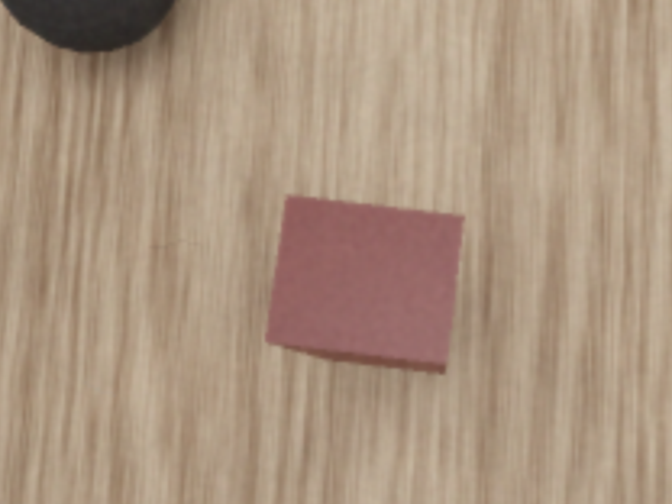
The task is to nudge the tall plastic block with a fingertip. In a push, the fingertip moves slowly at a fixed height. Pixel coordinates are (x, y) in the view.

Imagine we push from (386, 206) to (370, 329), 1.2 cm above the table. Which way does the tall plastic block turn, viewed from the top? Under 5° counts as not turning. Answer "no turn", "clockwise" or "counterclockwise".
counterclockwise
